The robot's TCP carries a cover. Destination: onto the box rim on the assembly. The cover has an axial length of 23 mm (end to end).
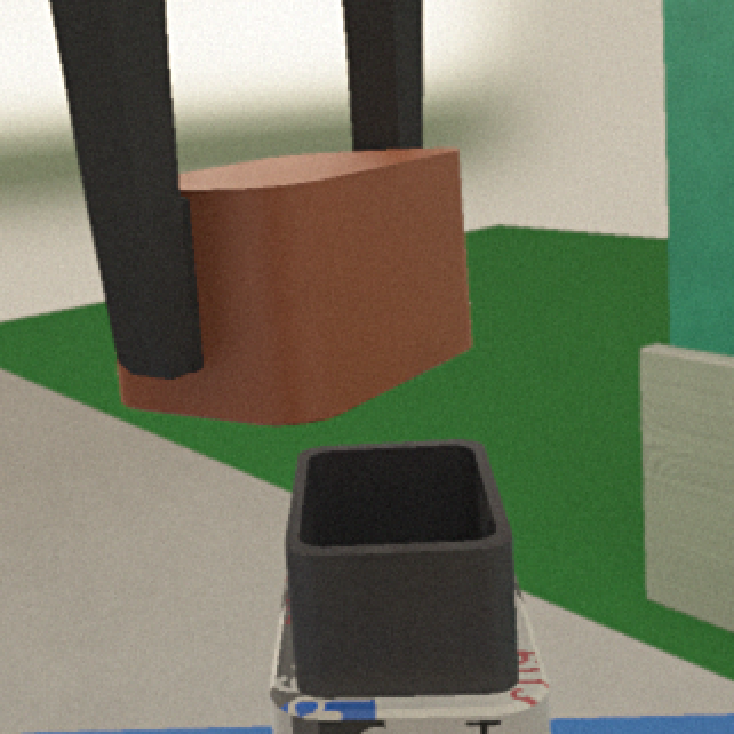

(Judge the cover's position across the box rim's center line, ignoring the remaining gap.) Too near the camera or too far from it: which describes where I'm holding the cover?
Too far from it.

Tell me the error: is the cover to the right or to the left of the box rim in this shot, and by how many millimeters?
To the left, 9.0 millimeters

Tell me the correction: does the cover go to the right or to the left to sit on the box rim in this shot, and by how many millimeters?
To the right, 9.0 millimeters
